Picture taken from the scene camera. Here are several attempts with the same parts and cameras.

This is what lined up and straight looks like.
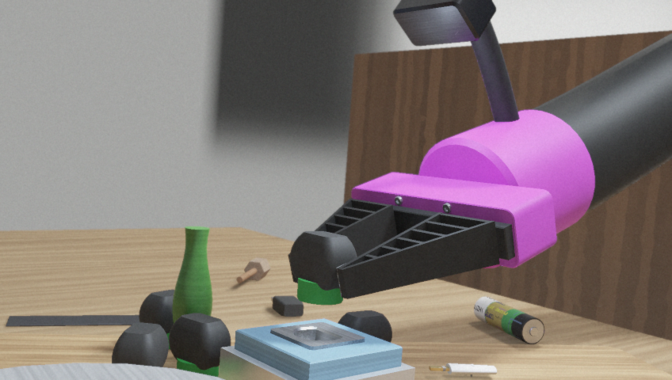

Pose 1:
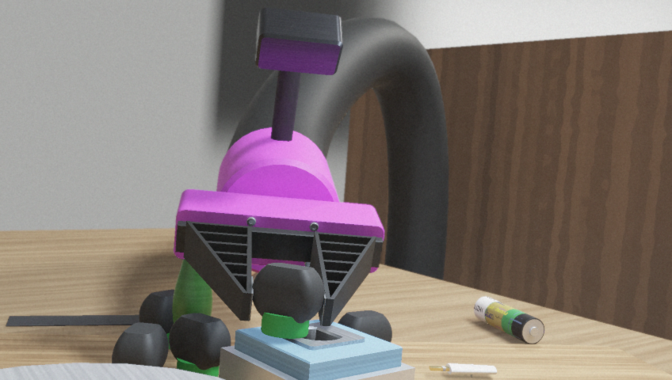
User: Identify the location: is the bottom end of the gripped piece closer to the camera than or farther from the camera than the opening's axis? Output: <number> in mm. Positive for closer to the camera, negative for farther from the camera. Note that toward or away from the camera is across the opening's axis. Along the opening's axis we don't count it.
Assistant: 5.0
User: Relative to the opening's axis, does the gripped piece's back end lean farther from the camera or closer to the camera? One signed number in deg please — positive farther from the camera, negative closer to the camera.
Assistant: 2
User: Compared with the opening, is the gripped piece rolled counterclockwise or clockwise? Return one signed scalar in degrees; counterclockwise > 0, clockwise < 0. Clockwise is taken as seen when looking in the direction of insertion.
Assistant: 28
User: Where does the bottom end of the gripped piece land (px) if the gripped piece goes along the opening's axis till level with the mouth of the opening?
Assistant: (284, 334)
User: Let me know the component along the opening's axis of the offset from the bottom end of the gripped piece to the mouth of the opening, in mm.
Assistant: 0.5 mm

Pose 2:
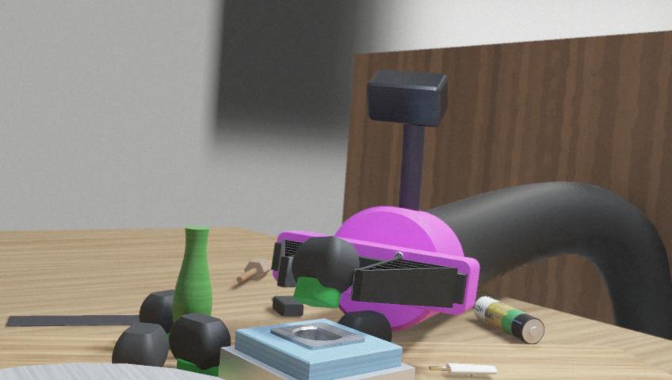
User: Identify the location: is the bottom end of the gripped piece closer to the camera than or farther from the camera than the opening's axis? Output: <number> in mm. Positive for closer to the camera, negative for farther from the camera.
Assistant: 1.8
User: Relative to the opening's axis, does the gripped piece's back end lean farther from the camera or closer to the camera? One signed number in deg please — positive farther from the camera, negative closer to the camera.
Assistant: 21
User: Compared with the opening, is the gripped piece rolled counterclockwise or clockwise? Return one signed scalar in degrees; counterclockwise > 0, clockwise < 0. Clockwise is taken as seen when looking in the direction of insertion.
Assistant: 0
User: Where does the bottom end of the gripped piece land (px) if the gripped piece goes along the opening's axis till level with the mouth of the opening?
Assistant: (313, 334)
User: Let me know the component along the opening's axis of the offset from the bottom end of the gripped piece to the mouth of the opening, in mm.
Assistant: 14.1 mm

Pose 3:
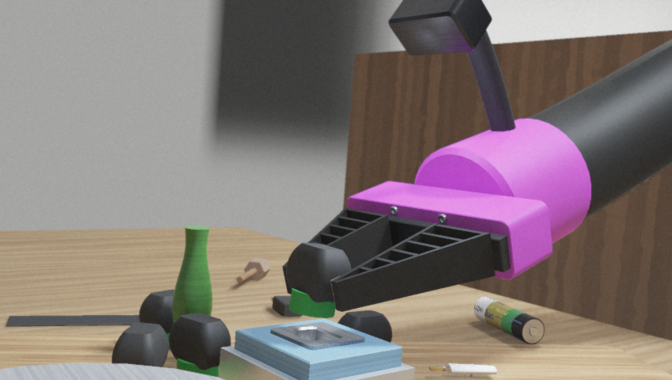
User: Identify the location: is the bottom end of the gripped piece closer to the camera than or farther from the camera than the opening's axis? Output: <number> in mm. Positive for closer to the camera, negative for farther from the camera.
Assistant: 2.5
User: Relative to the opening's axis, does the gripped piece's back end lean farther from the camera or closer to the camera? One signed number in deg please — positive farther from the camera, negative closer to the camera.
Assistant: 2
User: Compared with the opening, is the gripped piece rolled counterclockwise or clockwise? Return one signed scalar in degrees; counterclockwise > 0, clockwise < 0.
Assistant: -6
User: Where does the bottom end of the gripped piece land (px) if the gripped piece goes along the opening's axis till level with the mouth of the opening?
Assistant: (310, 334)
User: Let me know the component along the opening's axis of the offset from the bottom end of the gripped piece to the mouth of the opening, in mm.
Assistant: 10.2 mm

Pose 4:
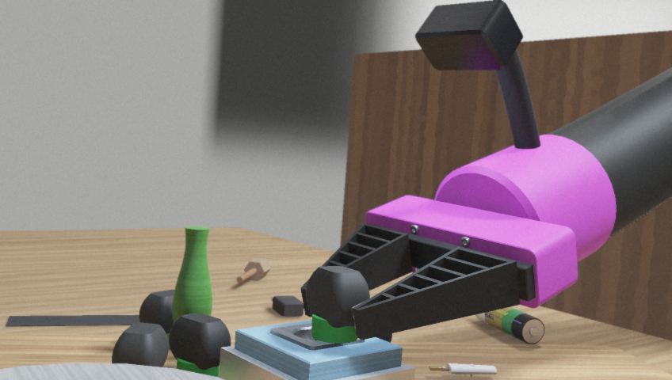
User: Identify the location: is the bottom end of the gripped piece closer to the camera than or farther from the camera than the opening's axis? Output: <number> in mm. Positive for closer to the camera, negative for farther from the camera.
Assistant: 11.6
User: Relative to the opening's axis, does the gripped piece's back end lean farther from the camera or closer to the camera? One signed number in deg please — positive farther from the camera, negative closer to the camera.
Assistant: 2
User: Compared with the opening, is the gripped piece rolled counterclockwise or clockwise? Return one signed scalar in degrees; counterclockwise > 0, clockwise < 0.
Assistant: -13
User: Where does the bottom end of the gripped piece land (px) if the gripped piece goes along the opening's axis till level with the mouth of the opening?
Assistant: (335, 341)
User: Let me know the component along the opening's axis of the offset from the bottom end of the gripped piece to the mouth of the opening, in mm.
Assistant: 1.8 mm

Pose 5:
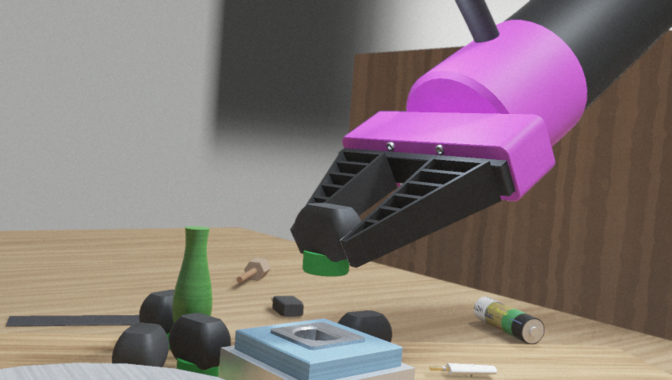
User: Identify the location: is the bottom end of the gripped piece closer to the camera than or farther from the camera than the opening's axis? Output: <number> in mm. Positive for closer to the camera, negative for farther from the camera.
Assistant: -1.3
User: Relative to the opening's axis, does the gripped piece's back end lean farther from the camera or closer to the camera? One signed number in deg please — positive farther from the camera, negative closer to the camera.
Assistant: -2
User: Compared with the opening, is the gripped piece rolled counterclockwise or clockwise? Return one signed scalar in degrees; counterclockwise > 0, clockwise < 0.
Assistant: 8
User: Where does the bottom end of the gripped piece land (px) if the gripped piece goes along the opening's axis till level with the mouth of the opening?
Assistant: (321, 332)
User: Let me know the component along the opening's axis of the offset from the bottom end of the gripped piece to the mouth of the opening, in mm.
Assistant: 28.9 mm
